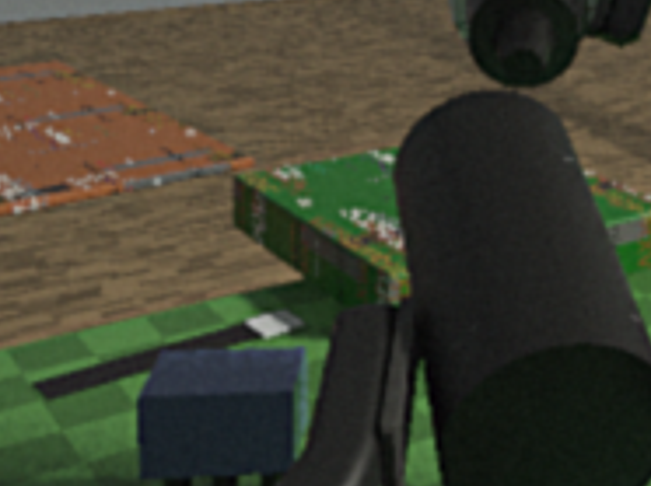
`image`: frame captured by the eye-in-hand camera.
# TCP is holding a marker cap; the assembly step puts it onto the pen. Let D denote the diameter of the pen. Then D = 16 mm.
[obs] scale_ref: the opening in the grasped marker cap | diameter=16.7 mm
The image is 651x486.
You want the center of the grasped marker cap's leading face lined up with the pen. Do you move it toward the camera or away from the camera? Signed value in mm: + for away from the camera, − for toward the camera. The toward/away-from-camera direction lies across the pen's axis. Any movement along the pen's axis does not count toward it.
-3.0
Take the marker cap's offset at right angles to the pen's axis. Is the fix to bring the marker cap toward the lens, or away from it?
Toward the lens, 3.0 mm.
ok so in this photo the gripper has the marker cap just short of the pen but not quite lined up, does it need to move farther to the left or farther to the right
farther to the right
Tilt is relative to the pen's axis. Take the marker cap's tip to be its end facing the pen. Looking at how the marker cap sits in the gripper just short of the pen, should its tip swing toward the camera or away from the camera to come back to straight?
Its tip should swing 4° away from the camera.
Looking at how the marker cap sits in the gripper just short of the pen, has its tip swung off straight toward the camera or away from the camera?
Its tip has swung 4° toward the camera.
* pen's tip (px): (523, 66)
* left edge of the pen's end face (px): (503, 65)
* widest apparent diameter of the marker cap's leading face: 183 px
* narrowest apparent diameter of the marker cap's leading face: 151 px
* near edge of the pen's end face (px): (524, 48)
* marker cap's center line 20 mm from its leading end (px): (516, 284)
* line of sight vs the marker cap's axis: 34 deg
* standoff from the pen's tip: 19.5 mm
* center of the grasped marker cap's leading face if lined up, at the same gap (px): (522, 142)
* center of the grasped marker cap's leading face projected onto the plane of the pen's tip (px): (489, 88)
